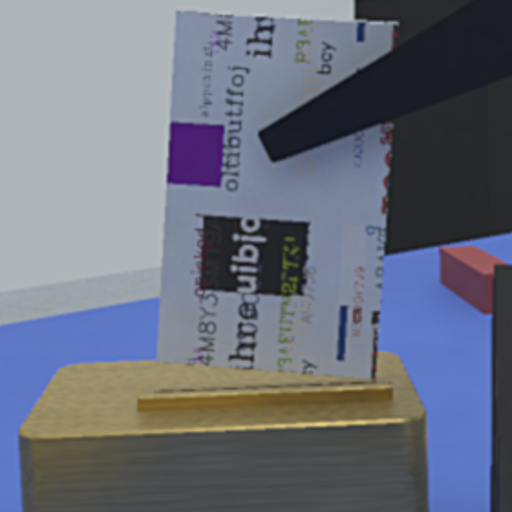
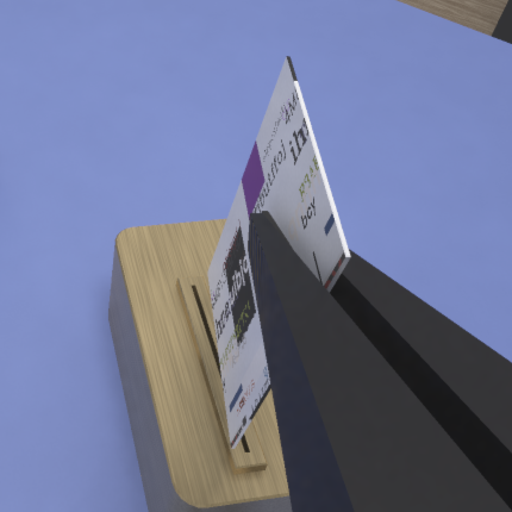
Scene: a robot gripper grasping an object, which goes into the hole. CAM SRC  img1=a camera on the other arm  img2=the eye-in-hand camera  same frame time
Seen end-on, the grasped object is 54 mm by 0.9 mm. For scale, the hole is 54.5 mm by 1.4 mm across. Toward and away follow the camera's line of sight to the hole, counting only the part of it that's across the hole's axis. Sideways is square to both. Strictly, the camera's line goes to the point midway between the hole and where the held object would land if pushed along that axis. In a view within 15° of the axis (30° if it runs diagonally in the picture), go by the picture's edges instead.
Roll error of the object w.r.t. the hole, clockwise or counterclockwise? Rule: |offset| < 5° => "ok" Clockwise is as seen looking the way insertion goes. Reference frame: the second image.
Clockwise

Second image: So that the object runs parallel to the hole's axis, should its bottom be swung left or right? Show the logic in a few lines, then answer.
Bottom at [219, 352]
50 mm back along its center line: [266, 250]
If it were straight, that would be at [253, 235]
The difference has a component of 16.2 px right
At about 4.41 px/mm, that's 16.2 / 4.41 = 3.7 mm
Its rear end leans asin(3.7 / 50) = 4° that way, so its bottom points left
Answer: Right

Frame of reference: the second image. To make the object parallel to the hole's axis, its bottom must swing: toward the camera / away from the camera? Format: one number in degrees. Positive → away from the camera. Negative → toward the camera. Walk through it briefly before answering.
Bottom at [219, 352]
50 mm back along its center line: [266, 250]
If it were straight, that would be at [253, 235]
The difference has a component of 9.6 px toward the camera
At about 3.09 px/mm, that's 9.6 / 3.09 = 3.1 mm
Its rear end leans asin(3.1 / 50) = 4° that way, so its bottom points away from the camera
Answer: -4
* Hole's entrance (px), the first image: [265, 387]
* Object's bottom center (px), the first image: [265, 370]
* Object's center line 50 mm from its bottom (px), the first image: [277, 166]
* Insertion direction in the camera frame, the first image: [0.03, 1.00, 0.08]
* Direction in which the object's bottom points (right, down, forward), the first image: [-0.06, 1.00, 0.04]
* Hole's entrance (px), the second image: [217, 360]
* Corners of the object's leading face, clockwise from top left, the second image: [207, 276], [210, 276], [233, 443], [230, 443]
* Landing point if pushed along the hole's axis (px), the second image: [217, 361]
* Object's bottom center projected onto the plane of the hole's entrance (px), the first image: [266, 387]

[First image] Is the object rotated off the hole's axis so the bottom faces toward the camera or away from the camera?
Toward
